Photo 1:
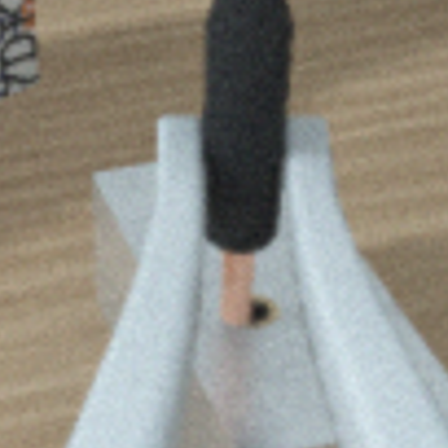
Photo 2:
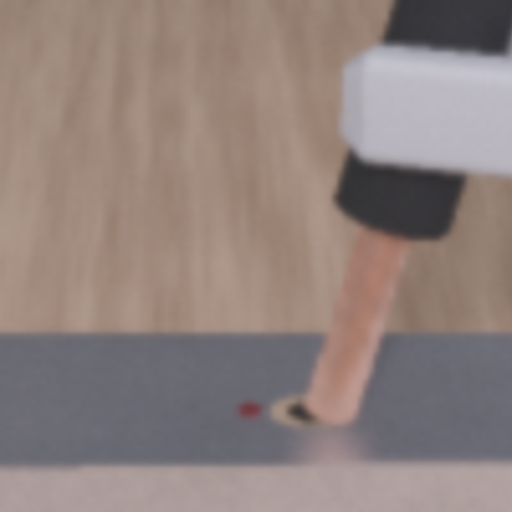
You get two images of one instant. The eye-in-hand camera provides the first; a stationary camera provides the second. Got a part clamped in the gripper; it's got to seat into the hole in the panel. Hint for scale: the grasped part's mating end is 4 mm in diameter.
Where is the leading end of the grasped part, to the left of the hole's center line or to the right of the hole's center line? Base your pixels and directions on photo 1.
left

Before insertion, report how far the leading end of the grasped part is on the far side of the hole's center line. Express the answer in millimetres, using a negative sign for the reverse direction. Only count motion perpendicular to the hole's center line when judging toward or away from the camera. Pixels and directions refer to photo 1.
-1.9

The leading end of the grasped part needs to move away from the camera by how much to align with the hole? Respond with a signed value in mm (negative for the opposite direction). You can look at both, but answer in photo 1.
+1.9

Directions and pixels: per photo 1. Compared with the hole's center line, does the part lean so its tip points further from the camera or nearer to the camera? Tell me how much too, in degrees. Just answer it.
further, 15°

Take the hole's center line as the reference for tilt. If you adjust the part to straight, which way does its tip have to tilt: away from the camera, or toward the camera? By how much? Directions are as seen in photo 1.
Toward the camera, 15 degrees

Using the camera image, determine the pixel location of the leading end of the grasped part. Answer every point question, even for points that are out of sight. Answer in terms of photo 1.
(235, 315)

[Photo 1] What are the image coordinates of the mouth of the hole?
(253, 311)

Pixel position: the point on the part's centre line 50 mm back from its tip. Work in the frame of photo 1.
(249, 26)

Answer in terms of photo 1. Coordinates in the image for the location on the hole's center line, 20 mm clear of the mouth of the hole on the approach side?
(256, 180)

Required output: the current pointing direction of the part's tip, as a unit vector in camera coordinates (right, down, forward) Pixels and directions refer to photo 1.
[0.00, 0.72, 0.70]

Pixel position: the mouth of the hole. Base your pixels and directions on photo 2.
(314, 411)

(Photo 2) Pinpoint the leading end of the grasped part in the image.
(328, 416)

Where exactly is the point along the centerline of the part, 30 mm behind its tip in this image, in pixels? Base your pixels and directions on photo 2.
(436, 72)

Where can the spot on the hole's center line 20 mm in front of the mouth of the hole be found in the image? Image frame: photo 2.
(319, 172)

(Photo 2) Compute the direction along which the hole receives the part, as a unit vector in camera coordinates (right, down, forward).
[-0.07, 0.95, 0.32]

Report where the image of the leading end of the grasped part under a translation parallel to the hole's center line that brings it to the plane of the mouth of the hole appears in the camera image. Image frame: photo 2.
(328, 424)

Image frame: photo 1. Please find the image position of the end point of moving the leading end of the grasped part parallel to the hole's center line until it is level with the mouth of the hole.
(235, 319)
